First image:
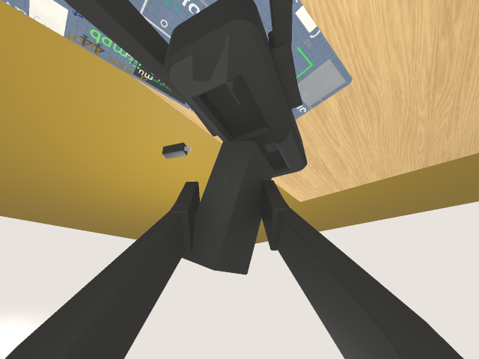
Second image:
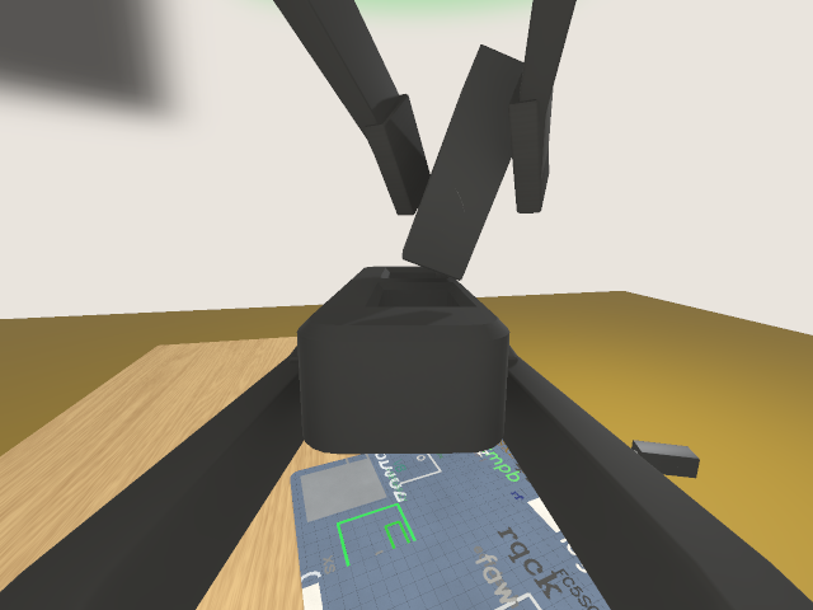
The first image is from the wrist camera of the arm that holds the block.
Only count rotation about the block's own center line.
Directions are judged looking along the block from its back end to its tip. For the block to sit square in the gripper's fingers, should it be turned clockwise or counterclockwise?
Clockwise
